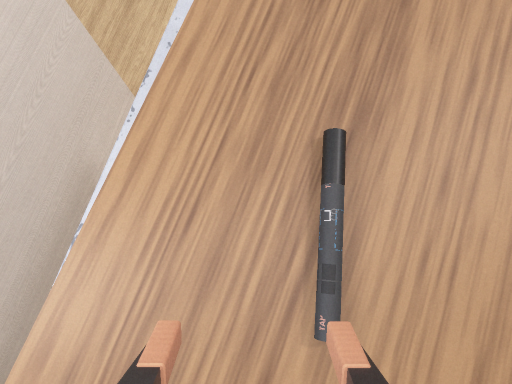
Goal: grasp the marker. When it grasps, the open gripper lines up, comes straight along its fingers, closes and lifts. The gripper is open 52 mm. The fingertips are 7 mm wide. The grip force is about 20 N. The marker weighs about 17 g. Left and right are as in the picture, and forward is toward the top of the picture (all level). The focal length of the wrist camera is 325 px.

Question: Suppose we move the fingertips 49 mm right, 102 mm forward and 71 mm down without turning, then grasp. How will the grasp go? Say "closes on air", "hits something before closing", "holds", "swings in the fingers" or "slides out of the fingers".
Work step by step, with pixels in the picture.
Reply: Open fingertips: [290, 138] and [371, 139]
Their height above the table: 33 mm
Way in: clear.
Between the pads: nothing. They close 17 mm short of it.
Answer: closes on air
